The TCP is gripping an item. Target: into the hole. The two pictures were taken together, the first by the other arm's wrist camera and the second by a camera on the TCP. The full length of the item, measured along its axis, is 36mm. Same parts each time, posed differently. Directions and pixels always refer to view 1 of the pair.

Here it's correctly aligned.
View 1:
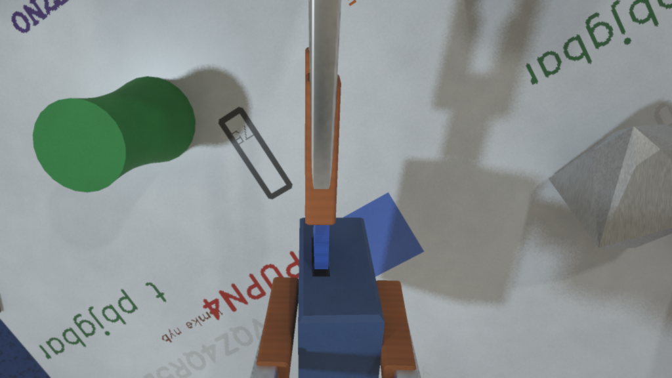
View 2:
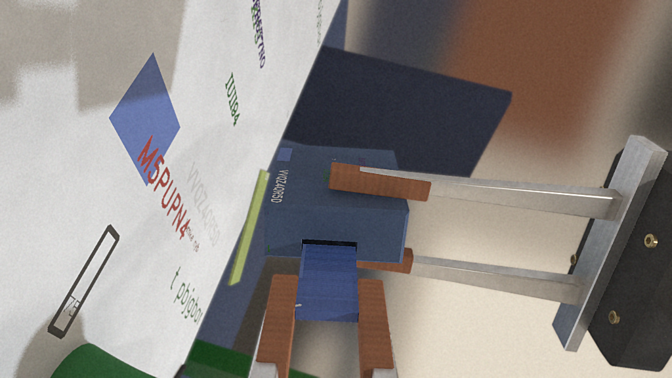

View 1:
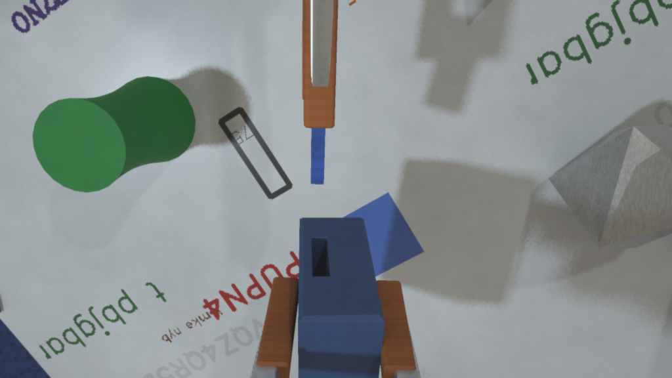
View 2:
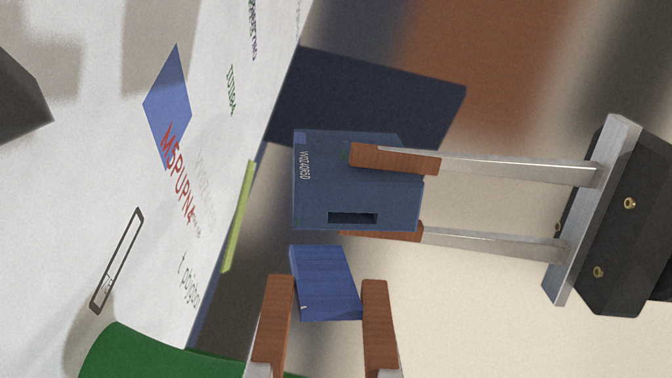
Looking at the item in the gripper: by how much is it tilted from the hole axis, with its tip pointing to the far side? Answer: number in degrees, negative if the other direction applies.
5.6

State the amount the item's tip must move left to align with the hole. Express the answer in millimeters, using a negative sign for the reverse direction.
-1.2

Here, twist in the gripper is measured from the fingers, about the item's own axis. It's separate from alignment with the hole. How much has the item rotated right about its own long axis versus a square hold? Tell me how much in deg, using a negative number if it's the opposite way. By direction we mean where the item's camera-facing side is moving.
-3.8

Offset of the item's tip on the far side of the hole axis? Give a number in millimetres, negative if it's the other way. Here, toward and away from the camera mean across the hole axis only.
16.2

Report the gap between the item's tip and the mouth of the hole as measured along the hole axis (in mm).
22.3 mm

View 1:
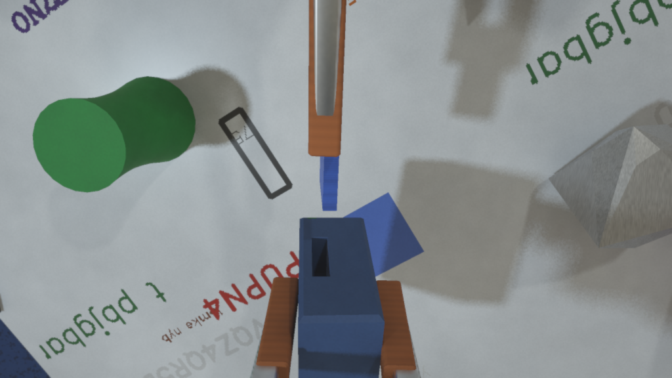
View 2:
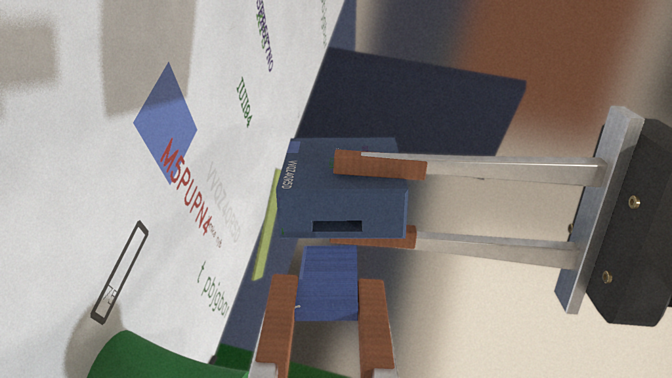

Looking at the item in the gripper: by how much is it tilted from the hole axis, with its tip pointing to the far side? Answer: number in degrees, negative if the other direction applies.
-0.6

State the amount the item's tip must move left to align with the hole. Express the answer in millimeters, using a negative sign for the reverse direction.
1.7

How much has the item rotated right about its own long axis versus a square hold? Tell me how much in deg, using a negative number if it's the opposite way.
5.1

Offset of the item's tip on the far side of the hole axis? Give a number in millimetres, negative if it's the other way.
2.3

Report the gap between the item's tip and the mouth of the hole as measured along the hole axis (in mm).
20.3 mm
